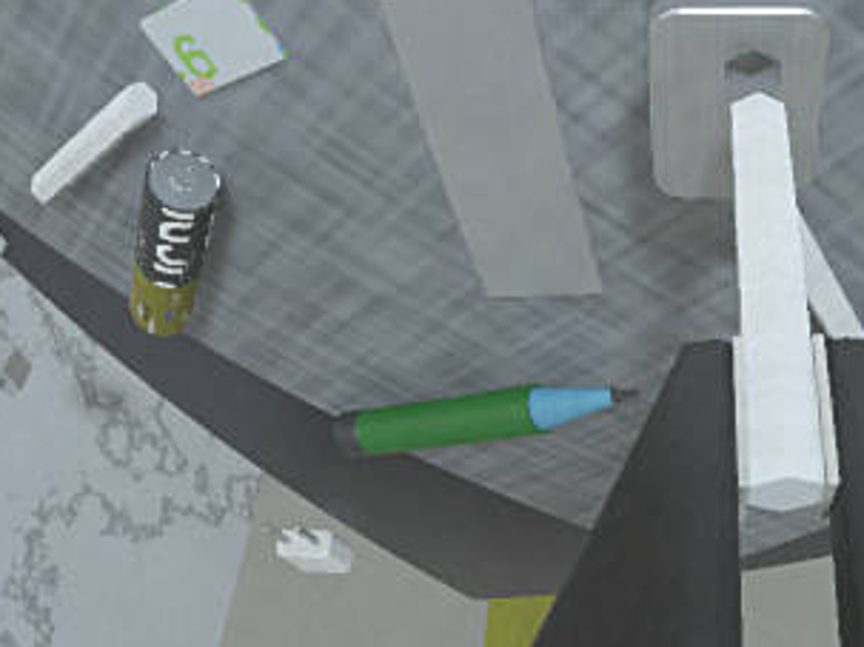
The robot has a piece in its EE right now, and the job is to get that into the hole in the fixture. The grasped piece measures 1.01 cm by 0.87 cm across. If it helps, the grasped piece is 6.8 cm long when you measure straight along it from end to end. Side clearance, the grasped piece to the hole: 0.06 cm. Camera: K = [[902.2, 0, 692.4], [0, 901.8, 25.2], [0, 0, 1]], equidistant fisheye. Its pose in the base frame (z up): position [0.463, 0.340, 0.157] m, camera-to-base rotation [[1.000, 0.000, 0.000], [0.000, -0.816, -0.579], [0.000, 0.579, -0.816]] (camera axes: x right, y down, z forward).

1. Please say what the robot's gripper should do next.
It's lined up and straight, so guide it straight in.

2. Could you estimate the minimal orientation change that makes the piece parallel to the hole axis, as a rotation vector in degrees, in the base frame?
[0, 0, 0]

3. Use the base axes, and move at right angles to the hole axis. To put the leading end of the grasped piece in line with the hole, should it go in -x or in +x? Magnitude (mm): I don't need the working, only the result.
0.2 mm -x

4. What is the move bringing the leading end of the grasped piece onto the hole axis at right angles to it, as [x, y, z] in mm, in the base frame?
[-0.2, 0.0, 0.0]

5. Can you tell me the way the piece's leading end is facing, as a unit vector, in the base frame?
[0.00, 0.00, -1.00]

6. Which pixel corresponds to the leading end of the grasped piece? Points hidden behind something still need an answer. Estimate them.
[757, 115]

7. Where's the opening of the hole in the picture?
[752, 75]

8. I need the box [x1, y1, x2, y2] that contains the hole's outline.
[724, 51, 780, 98]

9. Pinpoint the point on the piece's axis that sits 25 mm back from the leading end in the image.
[766, 226]

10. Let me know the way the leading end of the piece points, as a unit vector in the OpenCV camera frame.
[0.00, -0.58, 0.82]

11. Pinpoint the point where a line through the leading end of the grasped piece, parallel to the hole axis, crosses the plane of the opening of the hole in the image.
[753, 75]

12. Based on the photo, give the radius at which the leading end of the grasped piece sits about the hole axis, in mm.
0.2
